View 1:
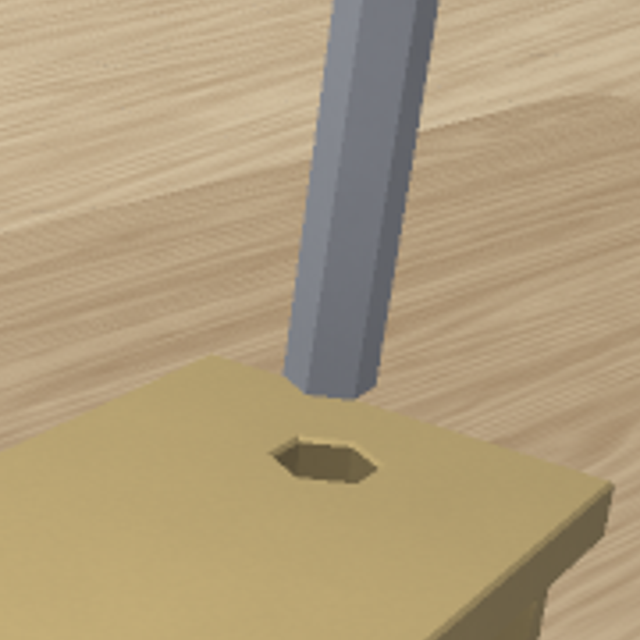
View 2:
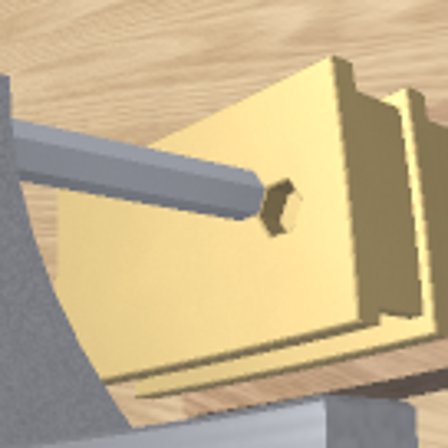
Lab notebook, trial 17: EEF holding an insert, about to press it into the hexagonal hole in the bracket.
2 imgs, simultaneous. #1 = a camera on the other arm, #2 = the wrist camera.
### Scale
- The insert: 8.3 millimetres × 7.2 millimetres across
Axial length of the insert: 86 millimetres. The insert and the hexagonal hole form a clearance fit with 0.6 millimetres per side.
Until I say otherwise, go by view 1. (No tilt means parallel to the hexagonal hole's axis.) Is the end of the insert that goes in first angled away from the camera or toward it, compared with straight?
away

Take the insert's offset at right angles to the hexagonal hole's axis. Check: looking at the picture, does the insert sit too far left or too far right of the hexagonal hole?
Too far left
